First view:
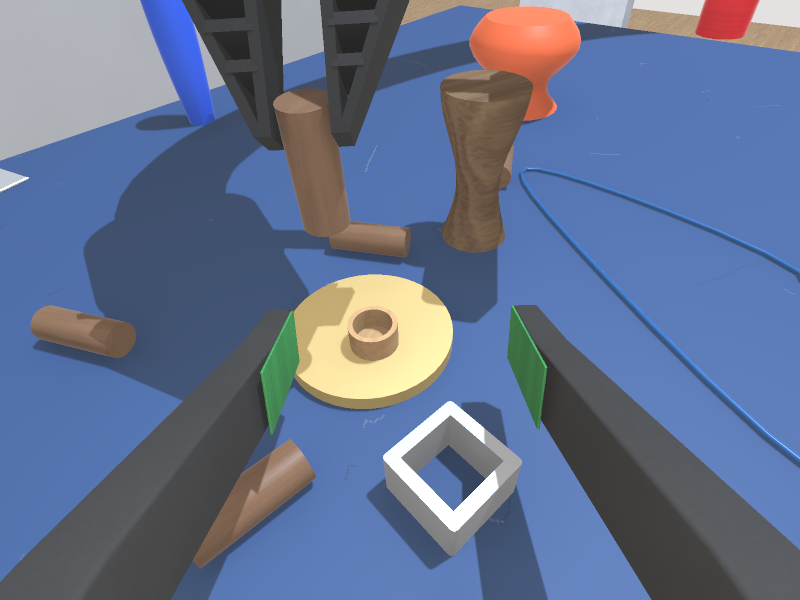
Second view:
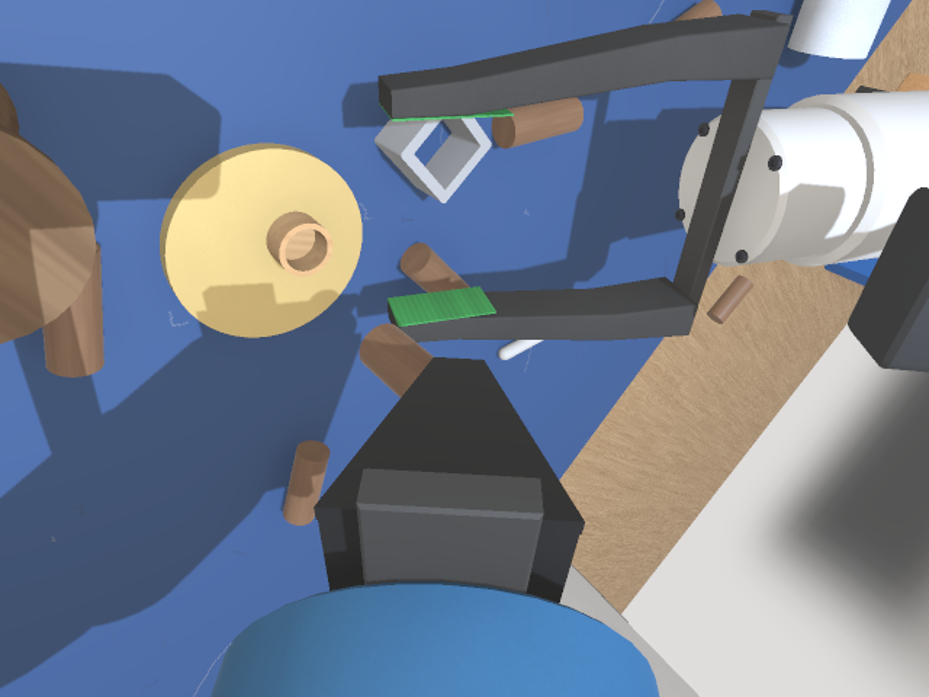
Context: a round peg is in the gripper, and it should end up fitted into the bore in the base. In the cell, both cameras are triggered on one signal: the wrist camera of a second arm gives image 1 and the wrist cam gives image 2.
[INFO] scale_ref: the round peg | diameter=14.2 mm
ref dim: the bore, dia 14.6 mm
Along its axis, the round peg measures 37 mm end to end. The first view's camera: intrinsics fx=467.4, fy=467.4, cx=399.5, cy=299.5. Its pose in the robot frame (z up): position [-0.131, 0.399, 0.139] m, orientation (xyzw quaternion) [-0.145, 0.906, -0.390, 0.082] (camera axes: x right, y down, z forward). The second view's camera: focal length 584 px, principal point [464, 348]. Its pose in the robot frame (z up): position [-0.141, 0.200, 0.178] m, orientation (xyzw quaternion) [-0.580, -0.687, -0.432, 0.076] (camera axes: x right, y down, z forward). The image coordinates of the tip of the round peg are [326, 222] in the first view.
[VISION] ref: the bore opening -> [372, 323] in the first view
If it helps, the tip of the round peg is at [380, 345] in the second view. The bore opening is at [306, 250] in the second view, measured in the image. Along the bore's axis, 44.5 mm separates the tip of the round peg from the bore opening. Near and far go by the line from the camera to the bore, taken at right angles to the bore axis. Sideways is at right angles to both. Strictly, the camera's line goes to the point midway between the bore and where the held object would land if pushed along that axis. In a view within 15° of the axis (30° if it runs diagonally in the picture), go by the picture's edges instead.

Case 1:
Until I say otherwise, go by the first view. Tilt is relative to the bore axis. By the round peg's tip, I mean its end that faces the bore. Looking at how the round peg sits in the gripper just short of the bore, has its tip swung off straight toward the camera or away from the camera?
Its tip has swung 3° away from the camera.
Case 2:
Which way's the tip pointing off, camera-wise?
Away from the camera.
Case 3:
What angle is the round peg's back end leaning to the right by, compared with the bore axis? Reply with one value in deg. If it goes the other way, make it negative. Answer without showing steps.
-1
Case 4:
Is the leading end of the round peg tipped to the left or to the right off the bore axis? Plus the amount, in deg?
Right, 1 degree
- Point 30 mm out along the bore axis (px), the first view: [365, 258]
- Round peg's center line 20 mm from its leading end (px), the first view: [314, 161]
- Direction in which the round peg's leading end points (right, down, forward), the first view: [0.05, 0.69, 0.73]
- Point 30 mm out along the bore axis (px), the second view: [352, 292]
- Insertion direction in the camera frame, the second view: [-0.60, -0.50, 0.62]
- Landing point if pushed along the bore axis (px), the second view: [311, 278]
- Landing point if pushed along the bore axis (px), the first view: [344, 324]
